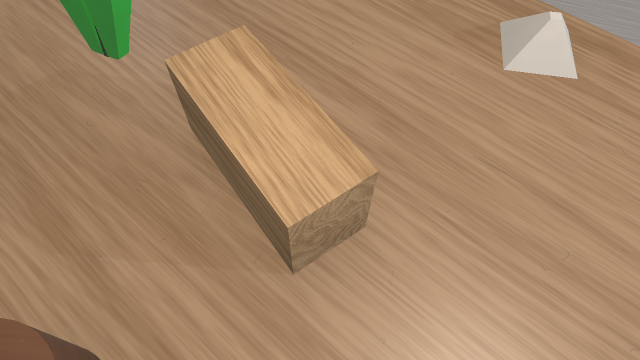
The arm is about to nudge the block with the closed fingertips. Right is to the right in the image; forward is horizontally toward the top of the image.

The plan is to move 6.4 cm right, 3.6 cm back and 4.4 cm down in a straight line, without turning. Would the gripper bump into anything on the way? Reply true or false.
true
